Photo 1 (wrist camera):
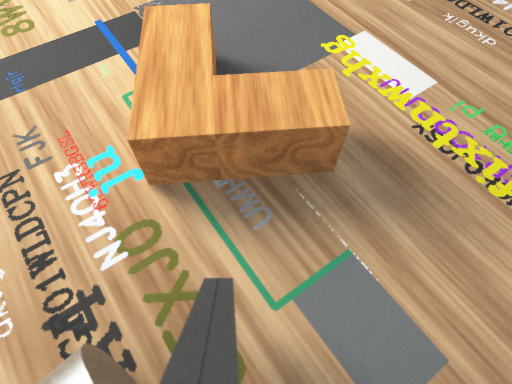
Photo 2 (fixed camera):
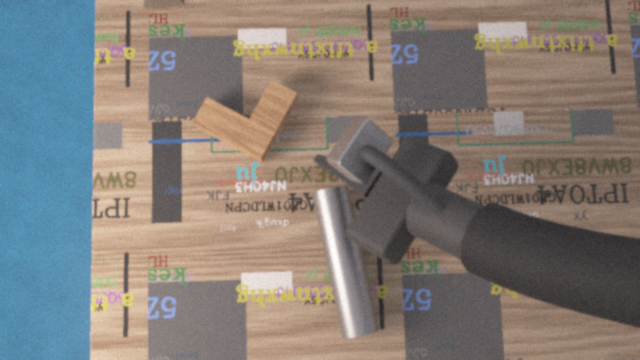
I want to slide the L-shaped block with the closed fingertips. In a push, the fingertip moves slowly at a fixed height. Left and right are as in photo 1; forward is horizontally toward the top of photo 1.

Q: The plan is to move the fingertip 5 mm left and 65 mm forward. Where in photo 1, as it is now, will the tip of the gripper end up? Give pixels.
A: (214, 123)

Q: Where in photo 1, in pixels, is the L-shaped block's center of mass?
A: (214, 101)

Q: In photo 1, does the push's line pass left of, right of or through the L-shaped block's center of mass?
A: Through it

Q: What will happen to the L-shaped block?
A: It slides along with almost no turn.
